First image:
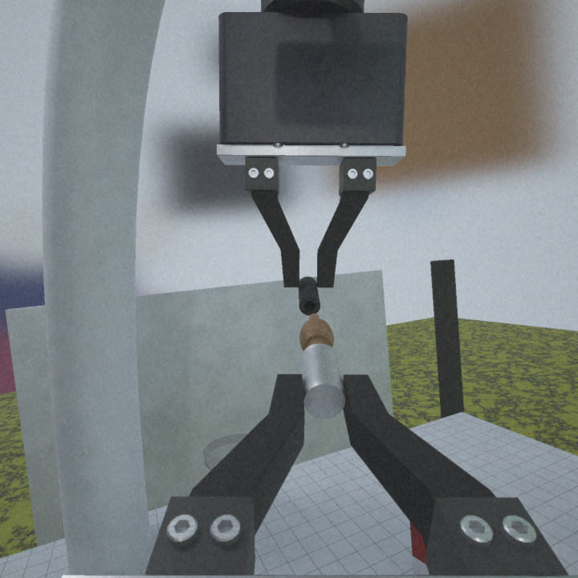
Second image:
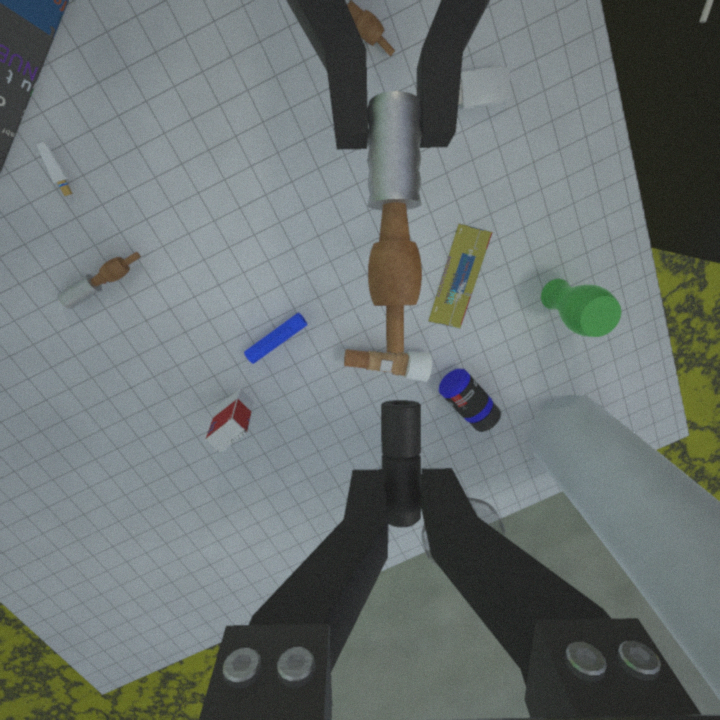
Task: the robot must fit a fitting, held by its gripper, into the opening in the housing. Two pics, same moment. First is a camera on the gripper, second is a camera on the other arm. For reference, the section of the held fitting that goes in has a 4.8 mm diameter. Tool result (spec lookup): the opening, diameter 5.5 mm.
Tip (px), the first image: (314, 317)
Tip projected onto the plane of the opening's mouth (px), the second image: (395, 403)
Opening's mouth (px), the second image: (400, 403)
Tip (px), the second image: (395, 352)
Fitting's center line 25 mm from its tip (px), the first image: (317, 342)
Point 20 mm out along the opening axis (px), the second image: (400, 330)
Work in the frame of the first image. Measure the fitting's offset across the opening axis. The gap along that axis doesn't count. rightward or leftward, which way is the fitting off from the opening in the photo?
rightward
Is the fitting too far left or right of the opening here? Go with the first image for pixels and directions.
right
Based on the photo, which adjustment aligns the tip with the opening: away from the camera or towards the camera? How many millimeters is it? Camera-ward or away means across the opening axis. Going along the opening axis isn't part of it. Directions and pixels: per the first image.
0 mm
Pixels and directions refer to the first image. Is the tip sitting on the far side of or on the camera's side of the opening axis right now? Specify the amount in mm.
0 mm
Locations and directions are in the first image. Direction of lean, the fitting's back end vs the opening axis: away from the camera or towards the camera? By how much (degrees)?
0.0°
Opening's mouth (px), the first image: (309, 306)
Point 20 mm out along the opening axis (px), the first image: (311, 322)
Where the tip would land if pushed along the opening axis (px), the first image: (312, 306)
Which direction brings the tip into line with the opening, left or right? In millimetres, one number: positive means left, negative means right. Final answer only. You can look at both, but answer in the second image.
-1
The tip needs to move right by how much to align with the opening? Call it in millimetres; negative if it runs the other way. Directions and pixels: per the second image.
+1
